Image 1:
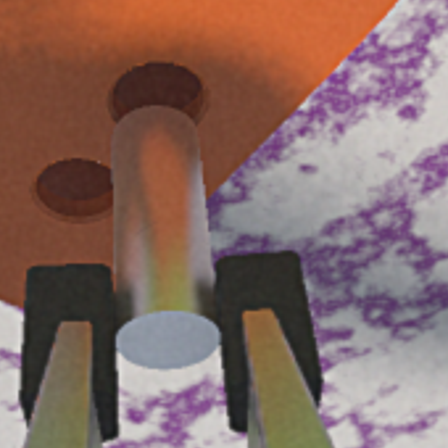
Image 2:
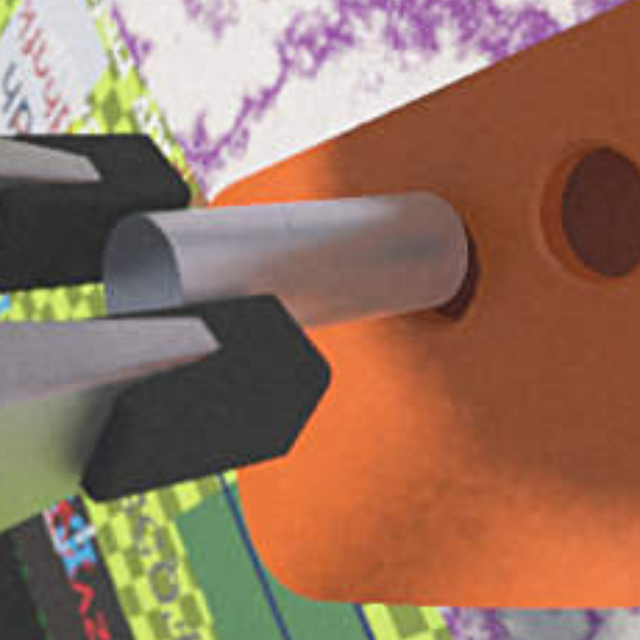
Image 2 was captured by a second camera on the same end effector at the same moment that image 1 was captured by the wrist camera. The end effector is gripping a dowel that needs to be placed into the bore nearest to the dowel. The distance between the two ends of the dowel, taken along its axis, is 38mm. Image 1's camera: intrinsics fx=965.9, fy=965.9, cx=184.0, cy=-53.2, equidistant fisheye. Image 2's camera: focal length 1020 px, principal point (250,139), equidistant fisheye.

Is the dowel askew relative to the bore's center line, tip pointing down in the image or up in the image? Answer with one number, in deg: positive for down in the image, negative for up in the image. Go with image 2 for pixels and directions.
0.0
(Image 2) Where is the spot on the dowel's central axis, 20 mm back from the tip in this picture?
(292,267)
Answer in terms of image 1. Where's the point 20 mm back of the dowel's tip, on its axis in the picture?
(161,234)
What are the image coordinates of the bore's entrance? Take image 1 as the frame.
(158,101)
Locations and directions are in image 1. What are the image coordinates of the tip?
(155,137)
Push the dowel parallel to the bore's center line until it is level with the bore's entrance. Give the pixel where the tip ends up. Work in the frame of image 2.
(446,246)
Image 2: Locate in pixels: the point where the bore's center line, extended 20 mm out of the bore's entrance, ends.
(303,285)
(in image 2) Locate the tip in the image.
(423,249)
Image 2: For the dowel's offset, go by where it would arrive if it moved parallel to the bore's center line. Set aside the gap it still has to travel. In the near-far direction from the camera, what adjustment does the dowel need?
Move it farther from the camera.
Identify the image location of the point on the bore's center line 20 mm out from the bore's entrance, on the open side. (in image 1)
(164,194)
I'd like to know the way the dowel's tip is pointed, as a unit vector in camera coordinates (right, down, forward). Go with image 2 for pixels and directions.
[0.77, -0.02, 0.63]
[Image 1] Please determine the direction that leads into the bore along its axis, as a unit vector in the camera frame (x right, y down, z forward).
[-0.06, -0.53, 0.85]
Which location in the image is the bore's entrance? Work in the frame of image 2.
(427,266)
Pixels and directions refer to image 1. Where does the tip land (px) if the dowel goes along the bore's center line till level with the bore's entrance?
(154,120)
